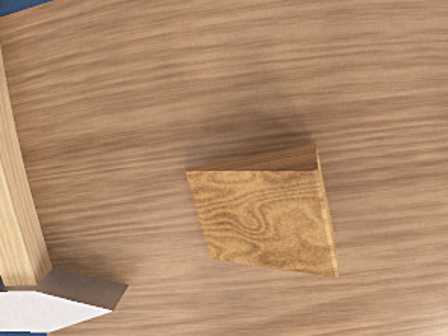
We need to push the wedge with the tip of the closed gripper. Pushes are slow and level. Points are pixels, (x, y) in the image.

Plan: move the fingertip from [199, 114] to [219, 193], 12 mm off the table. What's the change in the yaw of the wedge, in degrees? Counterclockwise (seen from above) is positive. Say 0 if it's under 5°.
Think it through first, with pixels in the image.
In the image, it goes mostly down.
The center of mass is at [278, 210].
The push's line passes left of the center of mass.
Pushing down, left of the center of mass, turns it counterclockwise.
Answer: 23
